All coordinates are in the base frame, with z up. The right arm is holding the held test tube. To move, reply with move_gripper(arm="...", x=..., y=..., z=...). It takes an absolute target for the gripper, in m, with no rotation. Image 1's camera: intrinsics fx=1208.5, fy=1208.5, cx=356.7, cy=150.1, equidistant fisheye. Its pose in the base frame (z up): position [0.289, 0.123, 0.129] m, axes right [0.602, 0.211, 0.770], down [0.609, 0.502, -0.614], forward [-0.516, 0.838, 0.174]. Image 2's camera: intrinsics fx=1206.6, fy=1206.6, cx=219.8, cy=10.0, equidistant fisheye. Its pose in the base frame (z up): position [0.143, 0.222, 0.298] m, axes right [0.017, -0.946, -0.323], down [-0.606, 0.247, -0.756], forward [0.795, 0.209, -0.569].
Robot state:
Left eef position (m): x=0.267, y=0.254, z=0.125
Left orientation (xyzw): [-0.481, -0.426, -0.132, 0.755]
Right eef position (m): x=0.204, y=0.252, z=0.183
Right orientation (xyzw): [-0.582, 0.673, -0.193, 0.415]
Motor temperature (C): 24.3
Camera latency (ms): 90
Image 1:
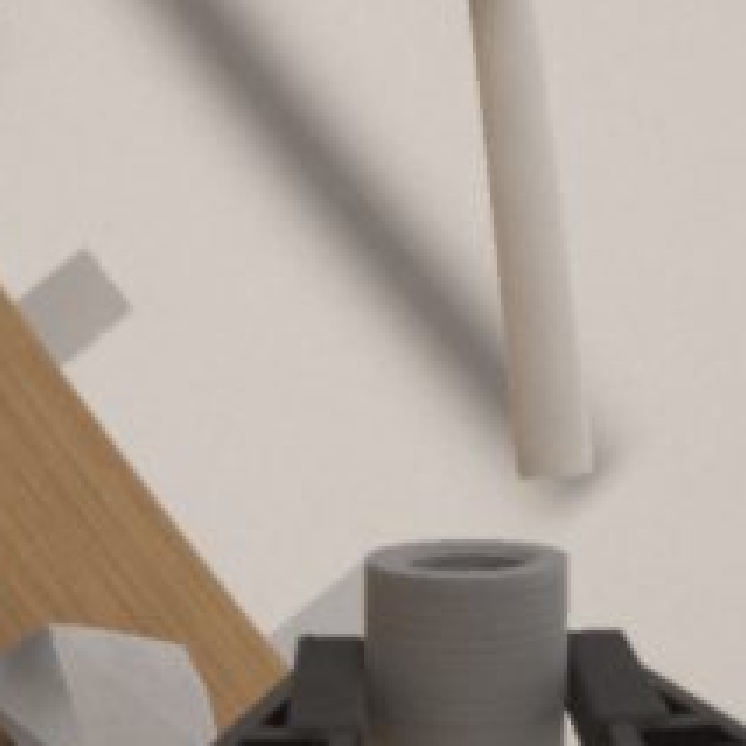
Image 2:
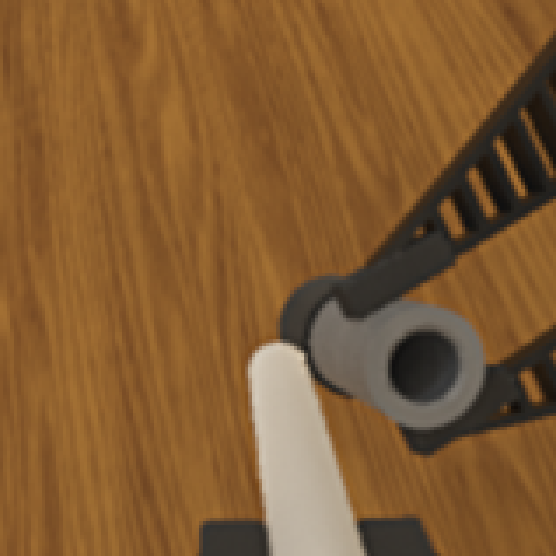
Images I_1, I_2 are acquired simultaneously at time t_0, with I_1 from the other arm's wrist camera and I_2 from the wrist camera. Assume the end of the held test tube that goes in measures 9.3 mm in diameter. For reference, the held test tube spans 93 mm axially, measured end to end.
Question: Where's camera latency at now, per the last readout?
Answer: 90 ms
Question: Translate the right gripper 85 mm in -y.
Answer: move_gripper(arm="right", x=0.204, y=0.167, z=0.183)
